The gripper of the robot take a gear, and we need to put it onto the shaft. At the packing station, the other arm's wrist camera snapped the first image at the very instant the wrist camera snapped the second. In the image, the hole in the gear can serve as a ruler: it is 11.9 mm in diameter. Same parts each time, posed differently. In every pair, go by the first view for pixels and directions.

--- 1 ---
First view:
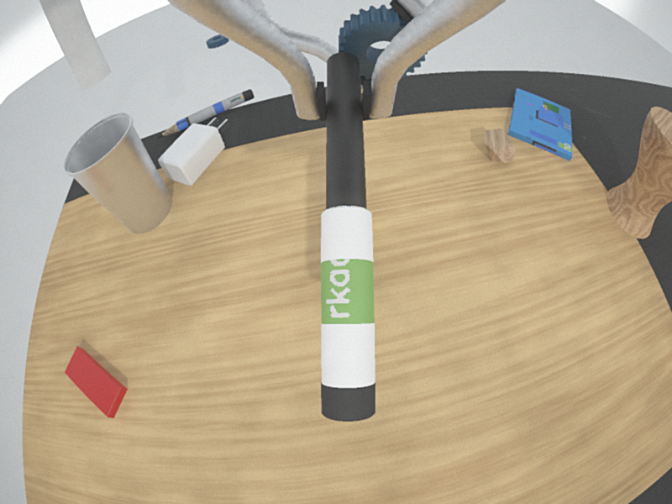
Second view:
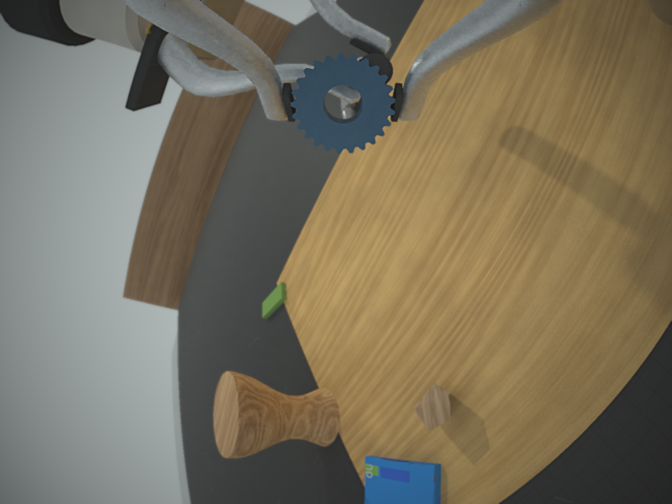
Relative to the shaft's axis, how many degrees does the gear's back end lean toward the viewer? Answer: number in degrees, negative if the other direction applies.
-1
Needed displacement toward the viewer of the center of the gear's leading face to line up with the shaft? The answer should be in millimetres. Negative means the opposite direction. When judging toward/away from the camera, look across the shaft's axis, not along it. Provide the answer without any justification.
-3
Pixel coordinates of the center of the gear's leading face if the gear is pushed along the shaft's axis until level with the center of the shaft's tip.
(383, 55)
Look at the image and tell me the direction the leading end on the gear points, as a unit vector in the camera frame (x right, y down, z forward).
[-0.01, 0.98, -0.20]

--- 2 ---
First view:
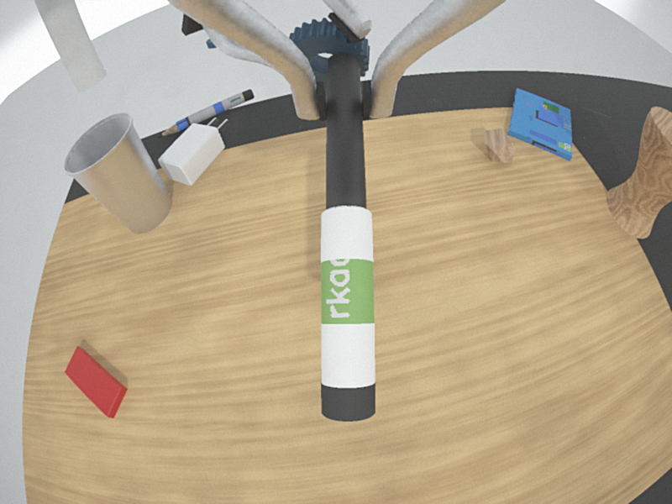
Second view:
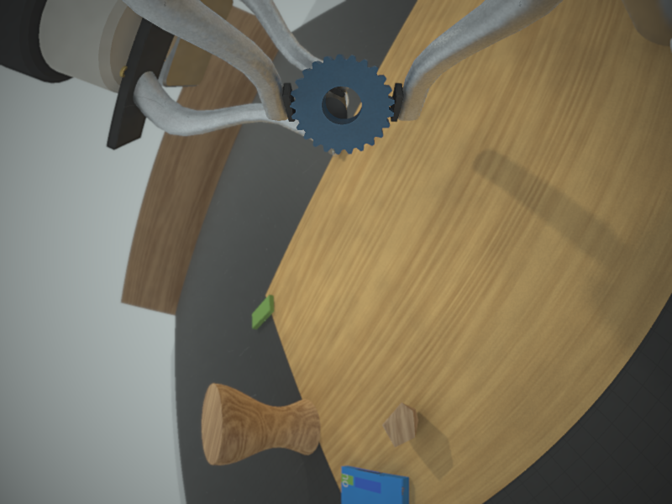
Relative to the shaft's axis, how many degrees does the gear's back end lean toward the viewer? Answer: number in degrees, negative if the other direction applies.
2
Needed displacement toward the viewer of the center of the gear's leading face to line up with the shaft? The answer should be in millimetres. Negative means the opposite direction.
2
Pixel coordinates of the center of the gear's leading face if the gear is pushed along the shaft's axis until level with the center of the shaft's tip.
(326, 67)
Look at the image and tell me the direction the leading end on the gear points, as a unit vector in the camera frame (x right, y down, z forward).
[-0.08, 0.98, -0.15]

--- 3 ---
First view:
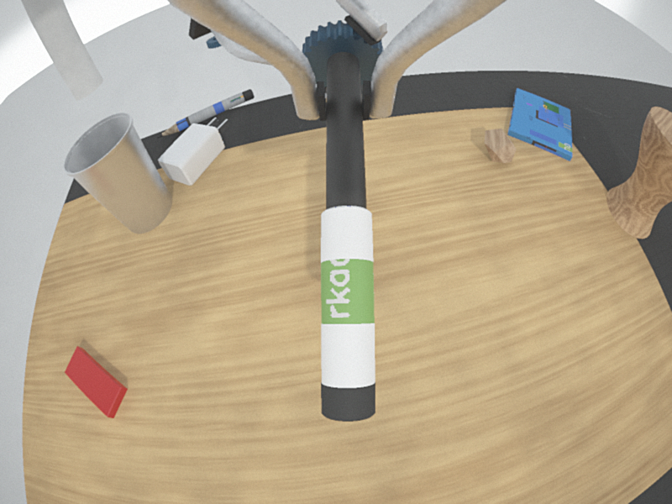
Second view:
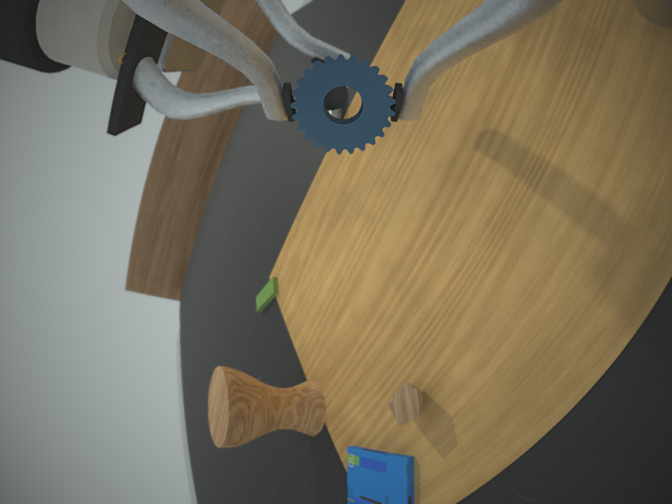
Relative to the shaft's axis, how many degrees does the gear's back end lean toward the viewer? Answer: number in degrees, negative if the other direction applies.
0
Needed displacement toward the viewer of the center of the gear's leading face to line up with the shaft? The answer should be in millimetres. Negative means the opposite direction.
5
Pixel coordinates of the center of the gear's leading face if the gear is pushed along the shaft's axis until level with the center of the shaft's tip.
(343, 71)
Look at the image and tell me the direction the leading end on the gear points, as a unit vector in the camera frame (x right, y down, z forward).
[0.01, 0.98, -0.19]

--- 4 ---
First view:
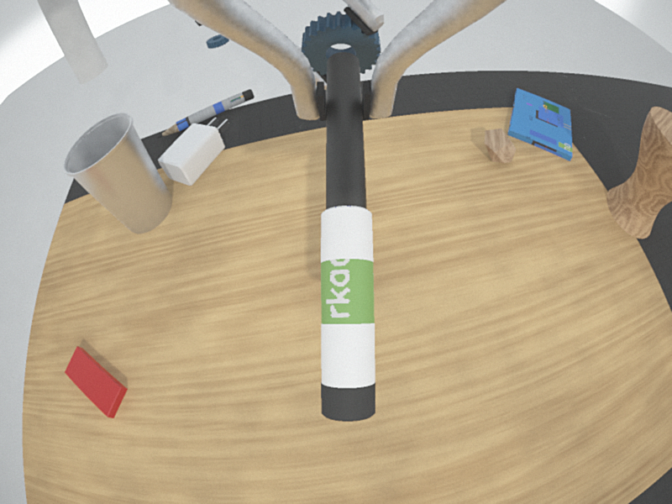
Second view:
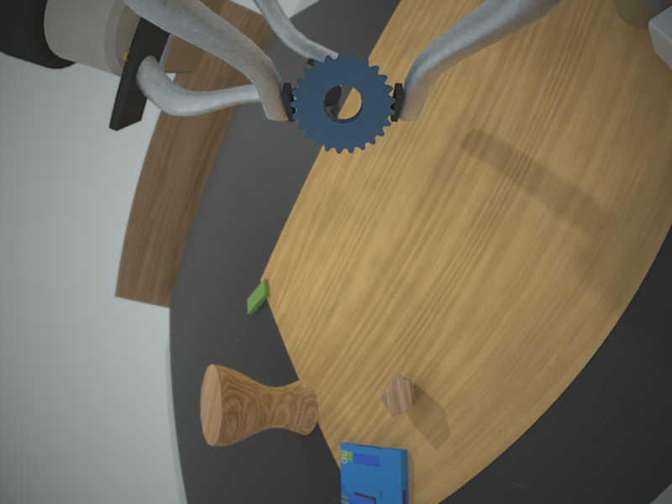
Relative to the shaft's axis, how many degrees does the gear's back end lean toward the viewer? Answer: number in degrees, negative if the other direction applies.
2
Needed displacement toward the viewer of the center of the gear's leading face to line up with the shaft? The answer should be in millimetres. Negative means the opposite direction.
6
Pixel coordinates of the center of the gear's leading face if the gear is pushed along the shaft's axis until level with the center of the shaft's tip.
(341, 74)
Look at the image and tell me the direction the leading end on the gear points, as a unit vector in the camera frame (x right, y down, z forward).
[0.00, 0.99, -0.17]

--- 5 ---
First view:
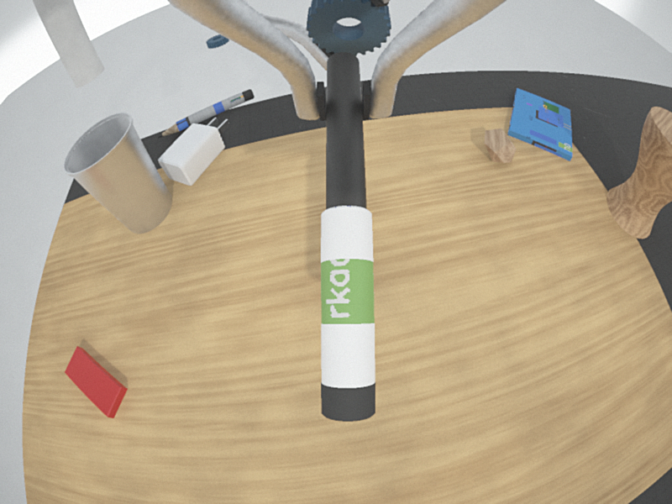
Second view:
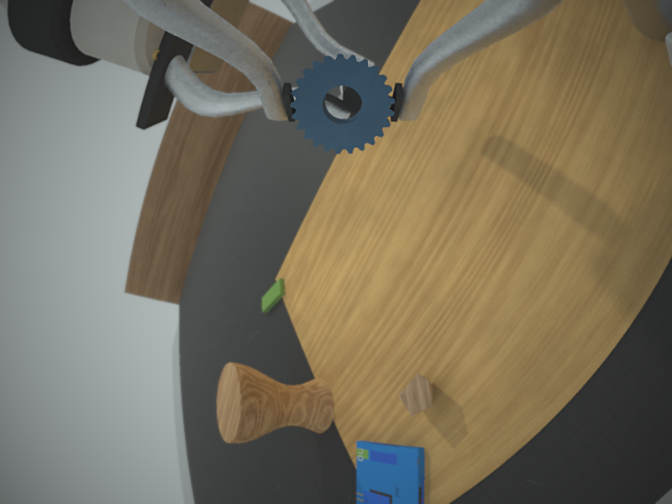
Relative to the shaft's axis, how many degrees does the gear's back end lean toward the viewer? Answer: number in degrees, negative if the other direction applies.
2
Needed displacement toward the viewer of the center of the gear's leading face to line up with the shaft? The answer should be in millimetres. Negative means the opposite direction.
-5
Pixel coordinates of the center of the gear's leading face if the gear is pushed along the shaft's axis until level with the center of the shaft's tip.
(349, 53)
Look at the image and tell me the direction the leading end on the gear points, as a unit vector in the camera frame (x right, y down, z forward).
[-0.02, 0.99, -0.16]
